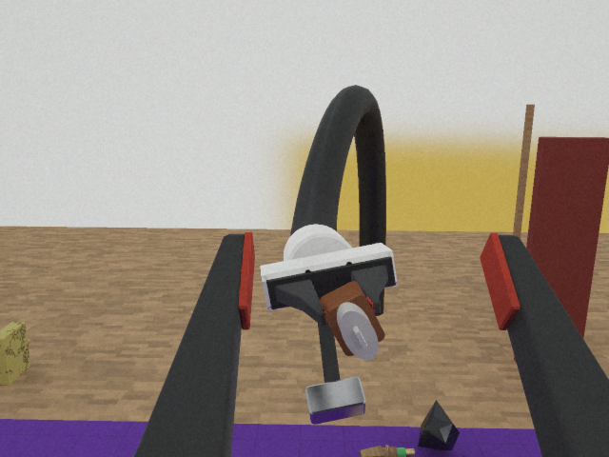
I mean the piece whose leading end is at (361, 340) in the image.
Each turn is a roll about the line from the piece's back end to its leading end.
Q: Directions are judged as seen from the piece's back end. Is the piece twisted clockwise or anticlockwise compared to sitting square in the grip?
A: clockwise
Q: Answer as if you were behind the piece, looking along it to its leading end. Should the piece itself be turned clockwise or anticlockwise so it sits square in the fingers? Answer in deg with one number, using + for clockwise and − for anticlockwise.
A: -18
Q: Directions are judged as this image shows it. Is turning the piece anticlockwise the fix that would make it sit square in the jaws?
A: no
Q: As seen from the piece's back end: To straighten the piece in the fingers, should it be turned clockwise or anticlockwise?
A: anticlockwise
